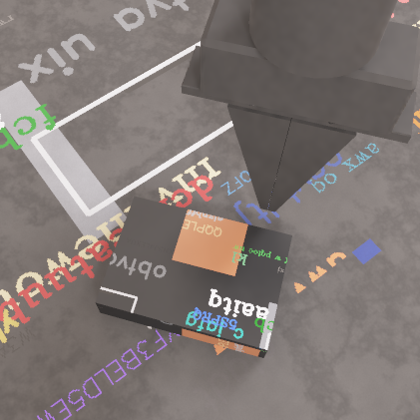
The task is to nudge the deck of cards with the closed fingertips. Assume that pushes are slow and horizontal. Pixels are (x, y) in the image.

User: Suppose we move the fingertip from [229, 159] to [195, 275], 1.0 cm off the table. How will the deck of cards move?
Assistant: It slides along with almost no turn.

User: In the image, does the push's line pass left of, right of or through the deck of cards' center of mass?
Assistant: Through it

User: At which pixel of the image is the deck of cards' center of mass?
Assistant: [196, 274]
